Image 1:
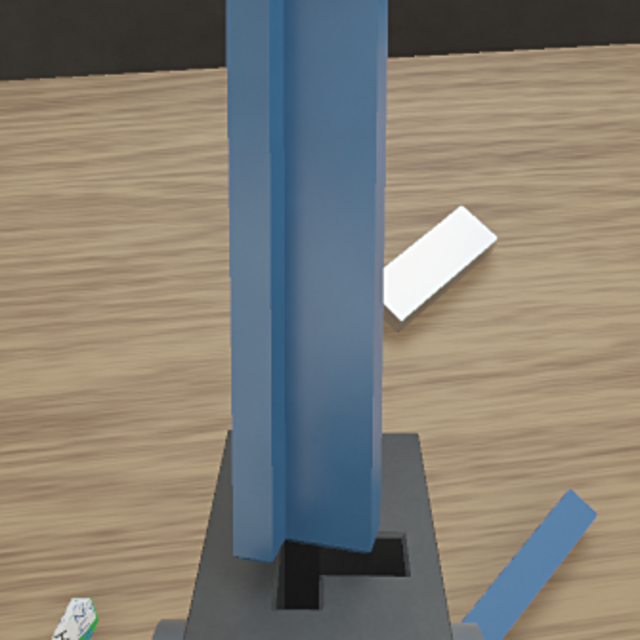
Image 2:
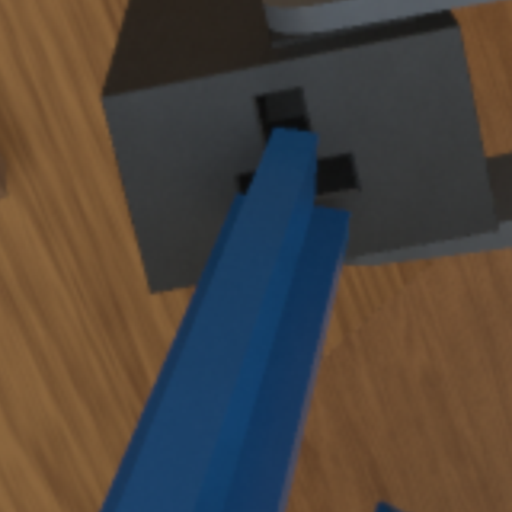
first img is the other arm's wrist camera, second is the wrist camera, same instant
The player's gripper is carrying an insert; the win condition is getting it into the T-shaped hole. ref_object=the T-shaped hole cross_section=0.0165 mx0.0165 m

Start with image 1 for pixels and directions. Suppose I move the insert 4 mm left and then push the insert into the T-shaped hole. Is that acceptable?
No. That move goes the wrong way. Tilt the insert's tail end 13 deg towards the camera, pivoting on its tip. Roll it 15 deg counterclockwise, as seen from its tail end. Shift the insert 4 mm right. Then guide it straight in.
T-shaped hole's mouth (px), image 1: x=342, y=552
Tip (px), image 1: x=315, y=535
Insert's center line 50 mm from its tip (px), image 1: x=316, y=156
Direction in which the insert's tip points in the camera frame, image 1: [-0.01, 0.99, 0.13]
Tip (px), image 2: x=294, y=179
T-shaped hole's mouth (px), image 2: x=289, y=147
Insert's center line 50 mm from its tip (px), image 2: x=216, y=407
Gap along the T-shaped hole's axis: 3 mm
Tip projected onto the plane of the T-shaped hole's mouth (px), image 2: x=293, y=171
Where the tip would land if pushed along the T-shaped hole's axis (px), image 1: x=314, y=551
